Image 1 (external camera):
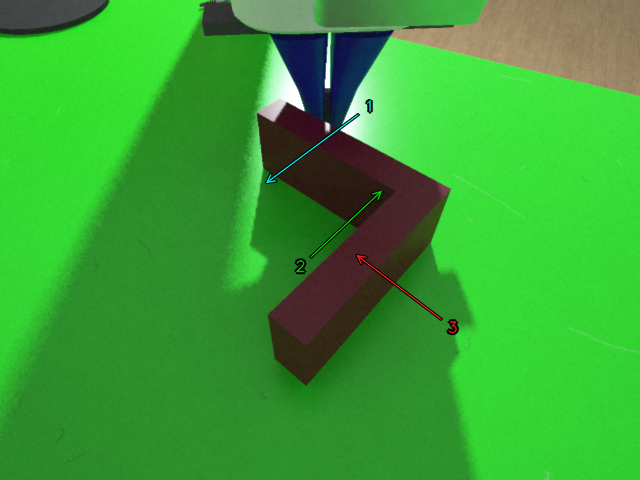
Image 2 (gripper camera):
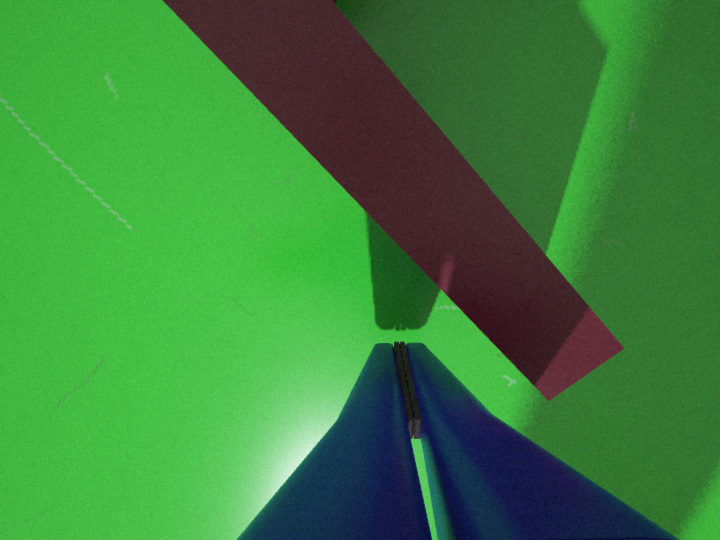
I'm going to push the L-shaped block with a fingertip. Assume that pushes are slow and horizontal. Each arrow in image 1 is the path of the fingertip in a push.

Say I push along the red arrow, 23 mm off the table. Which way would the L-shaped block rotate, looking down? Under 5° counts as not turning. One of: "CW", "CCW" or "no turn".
CW

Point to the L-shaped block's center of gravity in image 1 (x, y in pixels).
(347, 218)
